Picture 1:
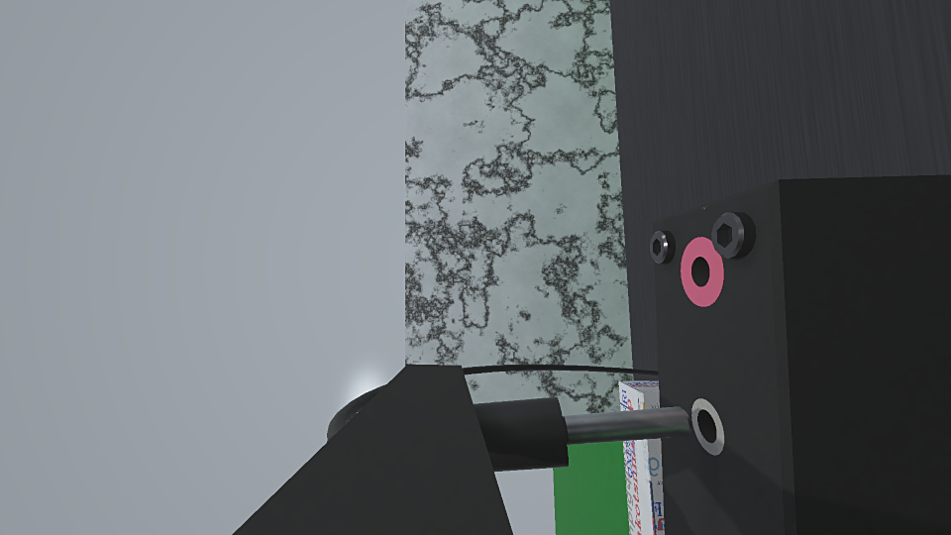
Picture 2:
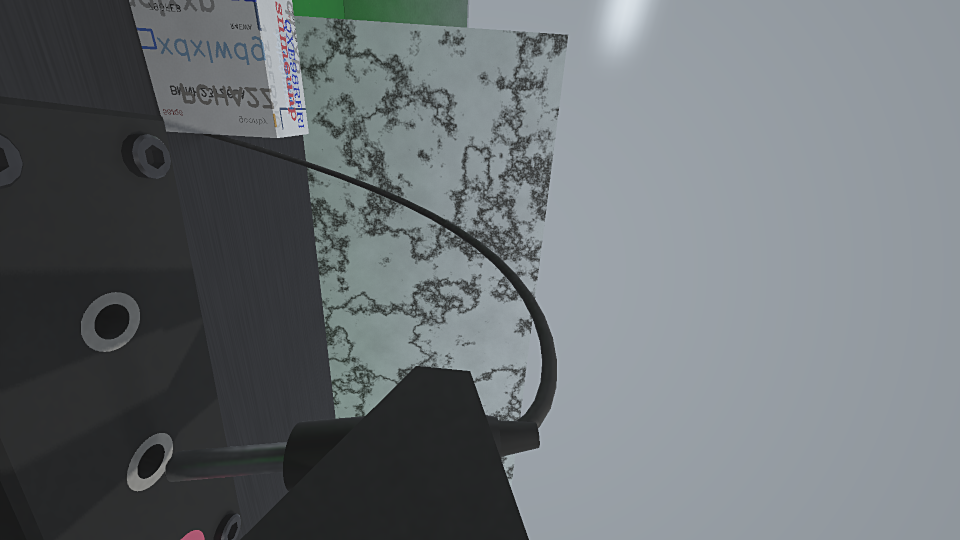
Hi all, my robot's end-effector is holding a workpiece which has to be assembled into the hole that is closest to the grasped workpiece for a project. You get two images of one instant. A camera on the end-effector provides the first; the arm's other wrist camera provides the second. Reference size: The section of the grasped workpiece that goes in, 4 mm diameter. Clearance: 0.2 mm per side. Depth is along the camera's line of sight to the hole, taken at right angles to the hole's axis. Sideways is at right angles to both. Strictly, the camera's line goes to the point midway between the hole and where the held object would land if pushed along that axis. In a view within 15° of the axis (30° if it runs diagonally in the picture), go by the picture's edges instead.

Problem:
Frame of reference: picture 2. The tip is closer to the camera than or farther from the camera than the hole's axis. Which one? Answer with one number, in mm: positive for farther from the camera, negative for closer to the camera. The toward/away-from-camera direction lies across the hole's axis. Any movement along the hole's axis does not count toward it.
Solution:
+0.5

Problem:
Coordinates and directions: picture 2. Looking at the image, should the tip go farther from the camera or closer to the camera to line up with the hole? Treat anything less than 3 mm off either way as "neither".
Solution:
neither

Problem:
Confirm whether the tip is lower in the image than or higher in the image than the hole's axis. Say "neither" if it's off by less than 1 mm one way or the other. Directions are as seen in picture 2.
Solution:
neither

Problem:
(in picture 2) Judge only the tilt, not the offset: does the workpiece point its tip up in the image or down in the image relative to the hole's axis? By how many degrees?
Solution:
6° down

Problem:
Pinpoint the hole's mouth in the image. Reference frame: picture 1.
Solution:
[707, 426]

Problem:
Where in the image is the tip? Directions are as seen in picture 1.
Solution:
[686, 420]

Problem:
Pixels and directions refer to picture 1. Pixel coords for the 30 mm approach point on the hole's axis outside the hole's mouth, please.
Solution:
[500, 428]

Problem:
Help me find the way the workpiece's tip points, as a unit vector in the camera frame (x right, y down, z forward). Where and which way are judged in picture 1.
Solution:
[0.99, -0.12, -0.08]

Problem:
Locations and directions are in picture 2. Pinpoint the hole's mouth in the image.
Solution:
[151, 461]

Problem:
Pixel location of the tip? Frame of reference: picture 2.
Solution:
[172, 466]

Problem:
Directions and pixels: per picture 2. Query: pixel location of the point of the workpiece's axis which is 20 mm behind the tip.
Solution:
[312, 454]

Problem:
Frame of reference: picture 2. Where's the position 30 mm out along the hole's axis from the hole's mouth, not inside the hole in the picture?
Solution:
[358, 468]

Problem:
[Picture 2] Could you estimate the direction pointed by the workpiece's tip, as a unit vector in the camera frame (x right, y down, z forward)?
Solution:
[-1.00, 0.06, -0.06]

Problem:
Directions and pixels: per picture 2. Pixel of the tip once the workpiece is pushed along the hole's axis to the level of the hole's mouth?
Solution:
[151, 465]

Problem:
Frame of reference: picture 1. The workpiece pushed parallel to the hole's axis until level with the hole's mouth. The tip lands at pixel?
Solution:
[707, 420]

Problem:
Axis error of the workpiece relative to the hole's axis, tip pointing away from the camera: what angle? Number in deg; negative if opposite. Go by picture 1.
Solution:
-5

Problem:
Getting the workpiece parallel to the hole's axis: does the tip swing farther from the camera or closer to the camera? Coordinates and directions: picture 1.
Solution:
farther
